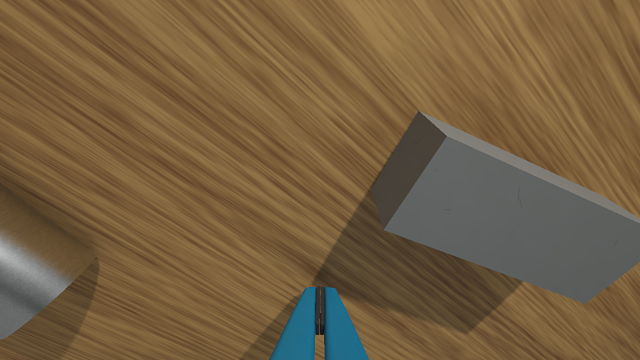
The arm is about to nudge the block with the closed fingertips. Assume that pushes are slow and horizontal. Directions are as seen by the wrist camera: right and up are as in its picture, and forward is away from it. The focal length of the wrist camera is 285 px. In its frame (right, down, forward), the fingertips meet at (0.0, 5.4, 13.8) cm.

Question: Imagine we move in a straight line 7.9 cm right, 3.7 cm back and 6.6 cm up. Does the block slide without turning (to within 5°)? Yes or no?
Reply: No

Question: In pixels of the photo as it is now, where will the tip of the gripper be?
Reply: (542, 146)

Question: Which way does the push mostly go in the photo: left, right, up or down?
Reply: right

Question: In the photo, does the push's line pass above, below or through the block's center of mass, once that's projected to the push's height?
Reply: Above it
